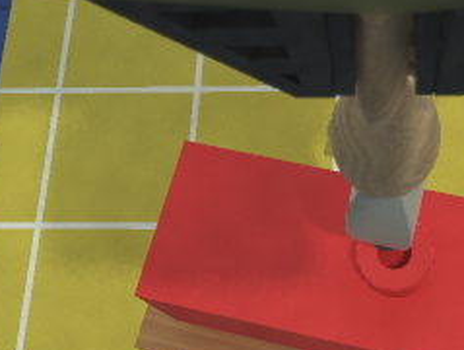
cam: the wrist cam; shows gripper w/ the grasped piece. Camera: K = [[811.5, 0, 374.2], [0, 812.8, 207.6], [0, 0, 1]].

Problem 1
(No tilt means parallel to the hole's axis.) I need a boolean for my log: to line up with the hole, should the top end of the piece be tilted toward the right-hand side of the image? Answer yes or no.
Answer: no
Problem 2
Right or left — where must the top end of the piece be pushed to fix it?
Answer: It must be pushed to the left.
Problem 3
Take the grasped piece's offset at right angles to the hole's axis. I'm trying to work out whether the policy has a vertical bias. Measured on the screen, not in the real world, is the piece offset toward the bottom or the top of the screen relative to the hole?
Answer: Top
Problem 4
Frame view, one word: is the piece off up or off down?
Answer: up
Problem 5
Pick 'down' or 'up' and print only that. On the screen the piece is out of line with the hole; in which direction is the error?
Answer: up
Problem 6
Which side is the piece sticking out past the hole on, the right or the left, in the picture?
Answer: left
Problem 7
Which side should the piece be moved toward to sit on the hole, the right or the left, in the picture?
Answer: right
